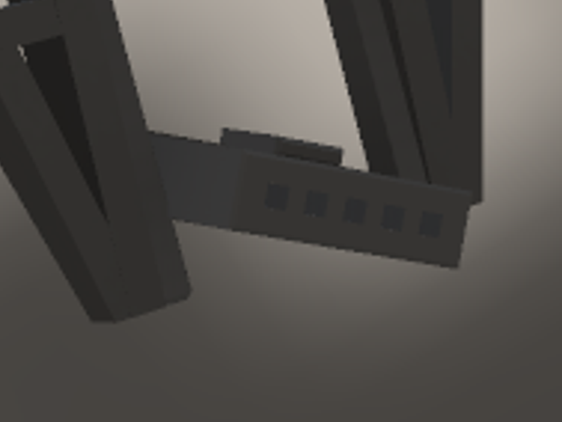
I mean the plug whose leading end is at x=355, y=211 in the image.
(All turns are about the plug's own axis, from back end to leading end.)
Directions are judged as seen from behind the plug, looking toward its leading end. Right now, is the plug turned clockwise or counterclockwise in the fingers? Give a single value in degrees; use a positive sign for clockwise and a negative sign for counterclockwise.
-25
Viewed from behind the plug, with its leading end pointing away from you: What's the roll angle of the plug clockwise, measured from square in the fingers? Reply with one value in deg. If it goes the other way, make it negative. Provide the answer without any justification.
-25
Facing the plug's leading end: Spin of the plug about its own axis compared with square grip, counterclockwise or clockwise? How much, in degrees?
25 degrees clockwise
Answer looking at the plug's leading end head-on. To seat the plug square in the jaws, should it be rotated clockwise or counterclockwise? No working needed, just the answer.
Counterclockwise
